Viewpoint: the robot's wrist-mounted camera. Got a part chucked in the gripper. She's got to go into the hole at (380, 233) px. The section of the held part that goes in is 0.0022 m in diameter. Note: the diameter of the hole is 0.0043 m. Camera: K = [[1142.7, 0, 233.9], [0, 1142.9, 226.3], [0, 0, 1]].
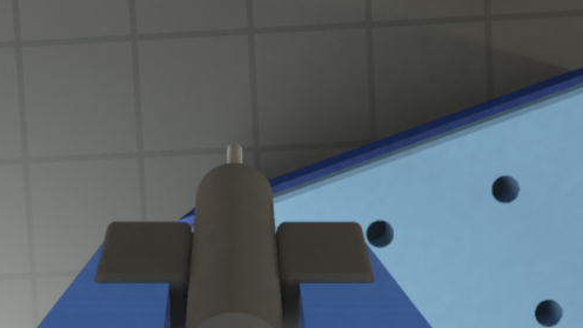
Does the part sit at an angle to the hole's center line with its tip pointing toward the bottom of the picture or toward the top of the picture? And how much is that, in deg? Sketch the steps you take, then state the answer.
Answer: Tip at (234, 142)
50 mm back along its center line: (234, 302)
If it were straight, that would be at (215, 143)
The difference has a component of 161.3 px toward the bottom of the picture
At about 9.37 px/mm, that's 161.3 / 9.37 = 17.2 mm
Its tail end leans asin(17.2 / 50) = 20° that way, so its tip points toward the top of the picture
=> Up, 20°
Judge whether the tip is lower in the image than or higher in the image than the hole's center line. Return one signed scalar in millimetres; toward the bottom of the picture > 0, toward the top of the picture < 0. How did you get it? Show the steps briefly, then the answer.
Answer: Tip at (234, 142), hole at (380, 233)
Gap along the axis ≈ 8.0 mm
Pushed straight in, it lands at (236, 142)
Its miss has a component of 91.1 px toward the top of the picture
Scale that way ≈ 6.44 px/mm
Offset = 91.1 / 6.44 = 14.1 mm
=> -14.1
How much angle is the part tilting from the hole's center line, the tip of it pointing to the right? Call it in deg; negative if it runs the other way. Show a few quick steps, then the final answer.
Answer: Tip at (234, 142)
50 mm back along its center line: (234, 302)
If it were straight, that would be at (215, 143)
The difference has a component of 17.4 px to the right
At about 9.38 px/mm, that's 17.4 / 9.38 = 1.9 mm
Its tail end leans asin(1.9 / 50) = 2° that way, so its tip points to the left
=> -2
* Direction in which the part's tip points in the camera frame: [0.00, -0.41, 0.91]
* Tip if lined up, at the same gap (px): (384, 238)
